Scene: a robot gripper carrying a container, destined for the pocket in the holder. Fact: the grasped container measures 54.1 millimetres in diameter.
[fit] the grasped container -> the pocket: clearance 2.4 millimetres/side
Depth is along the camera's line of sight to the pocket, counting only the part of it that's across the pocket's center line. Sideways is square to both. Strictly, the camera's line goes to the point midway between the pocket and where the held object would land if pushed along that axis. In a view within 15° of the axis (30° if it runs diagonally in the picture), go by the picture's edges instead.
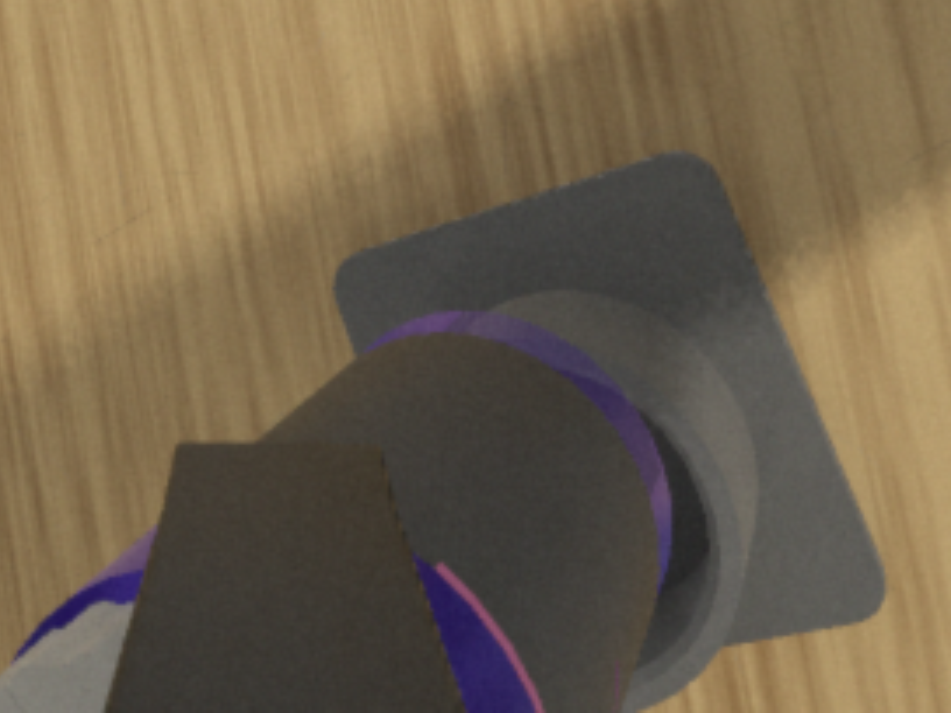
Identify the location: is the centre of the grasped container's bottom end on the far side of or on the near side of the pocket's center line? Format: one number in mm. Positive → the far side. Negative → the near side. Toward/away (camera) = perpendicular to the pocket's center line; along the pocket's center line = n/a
-26
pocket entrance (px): (546, 524)
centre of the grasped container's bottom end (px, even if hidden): (490, 485)
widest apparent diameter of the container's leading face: 355 px
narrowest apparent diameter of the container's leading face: 295 px
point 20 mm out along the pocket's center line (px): (521, 568)
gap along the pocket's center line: 55 mm
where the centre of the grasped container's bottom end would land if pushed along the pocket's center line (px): (563, 378)
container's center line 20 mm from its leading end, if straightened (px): (455, 537)
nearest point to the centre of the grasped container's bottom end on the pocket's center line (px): (469, 665)
